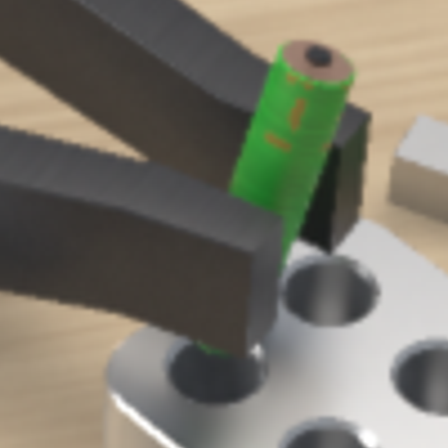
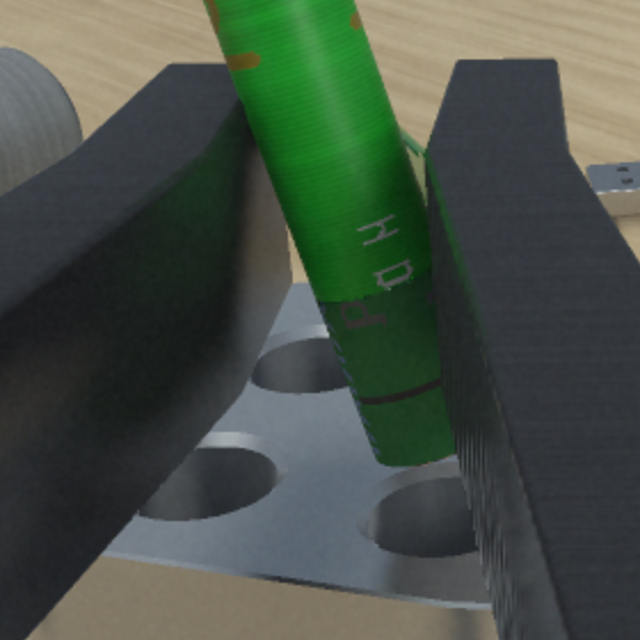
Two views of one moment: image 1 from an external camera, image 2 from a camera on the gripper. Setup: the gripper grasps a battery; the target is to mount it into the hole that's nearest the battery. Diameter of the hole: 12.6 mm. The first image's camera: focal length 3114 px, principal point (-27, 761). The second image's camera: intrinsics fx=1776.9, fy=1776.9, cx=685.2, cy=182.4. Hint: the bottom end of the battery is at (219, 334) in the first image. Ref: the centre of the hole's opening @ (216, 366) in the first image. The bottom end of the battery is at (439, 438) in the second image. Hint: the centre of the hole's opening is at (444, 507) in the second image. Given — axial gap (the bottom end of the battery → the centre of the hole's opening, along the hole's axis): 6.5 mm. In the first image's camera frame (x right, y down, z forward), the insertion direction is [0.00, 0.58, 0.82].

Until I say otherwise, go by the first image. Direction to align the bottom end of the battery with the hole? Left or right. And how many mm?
0 mm
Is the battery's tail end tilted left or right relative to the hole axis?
right
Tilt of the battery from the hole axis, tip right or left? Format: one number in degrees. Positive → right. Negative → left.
-11.9
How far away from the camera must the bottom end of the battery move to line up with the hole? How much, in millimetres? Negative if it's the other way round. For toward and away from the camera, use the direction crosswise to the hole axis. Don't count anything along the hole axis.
0
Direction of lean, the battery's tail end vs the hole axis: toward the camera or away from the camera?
away
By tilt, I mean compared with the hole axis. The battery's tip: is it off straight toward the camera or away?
Toward, by 11.8°.
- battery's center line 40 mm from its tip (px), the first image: (307, 87)
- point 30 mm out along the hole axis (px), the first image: (231, 210)
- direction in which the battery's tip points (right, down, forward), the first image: [-0.23, 0.70, 0.68]
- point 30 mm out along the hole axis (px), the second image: (418, 164)
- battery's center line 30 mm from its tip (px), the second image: (311, 88)
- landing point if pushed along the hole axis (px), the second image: (444, 507)
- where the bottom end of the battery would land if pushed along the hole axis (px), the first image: (215, 366)
